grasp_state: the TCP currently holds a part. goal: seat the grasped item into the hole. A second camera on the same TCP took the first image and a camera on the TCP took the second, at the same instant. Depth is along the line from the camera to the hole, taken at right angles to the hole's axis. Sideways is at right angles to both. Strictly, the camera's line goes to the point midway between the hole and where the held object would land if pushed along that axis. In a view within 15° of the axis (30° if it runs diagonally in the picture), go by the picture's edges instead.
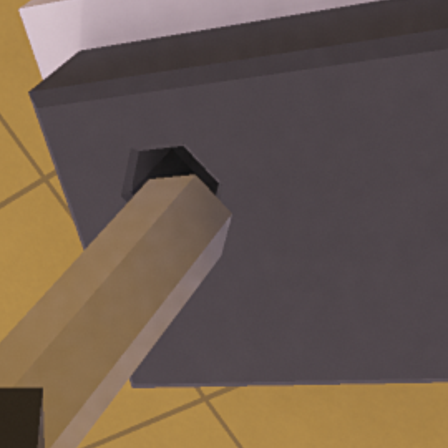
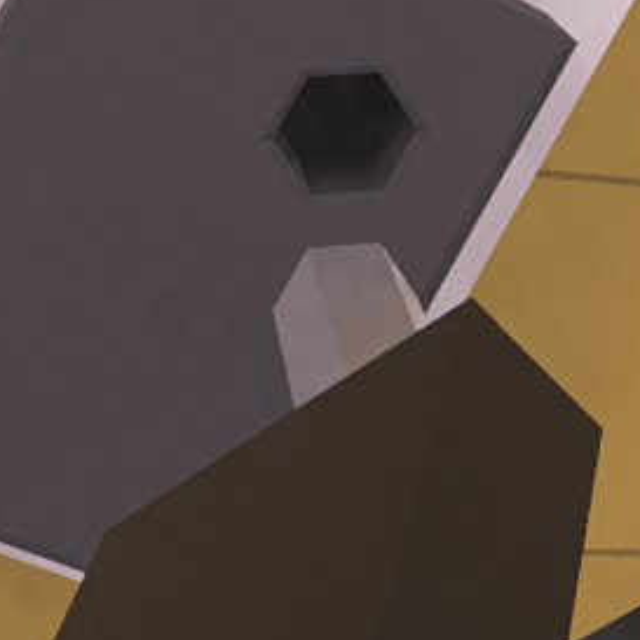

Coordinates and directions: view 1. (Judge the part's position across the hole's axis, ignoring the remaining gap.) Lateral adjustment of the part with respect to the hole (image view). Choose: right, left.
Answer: Left
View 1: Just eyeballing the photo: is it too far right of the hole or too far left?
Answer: It's too far right.
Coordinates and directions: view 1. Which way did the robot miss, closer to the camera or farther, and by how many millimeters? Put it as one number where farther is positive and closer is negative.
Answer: -7.0 mm
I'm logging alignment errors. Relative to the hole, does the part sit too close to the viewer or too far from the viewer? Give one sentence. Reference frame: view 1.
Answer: It sits too close to the viewer.
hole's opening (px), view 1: (171, 190)
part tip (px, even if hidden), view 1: (187, 214)
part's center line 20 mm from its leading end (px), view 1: (70, 355)
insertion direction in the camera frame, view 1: [0.43, -0.42, 0.80]
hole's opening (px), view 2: (346, 136)
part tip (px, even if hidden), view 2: (344, 301)
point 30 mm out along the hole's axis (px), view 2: (418, 290)
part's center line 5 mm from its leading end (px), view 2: (354, 329)
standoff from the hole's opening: 10.2 mm
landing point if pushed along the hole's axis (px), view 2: (326, 248)
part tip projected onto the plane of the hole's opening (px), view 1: (235, 158)
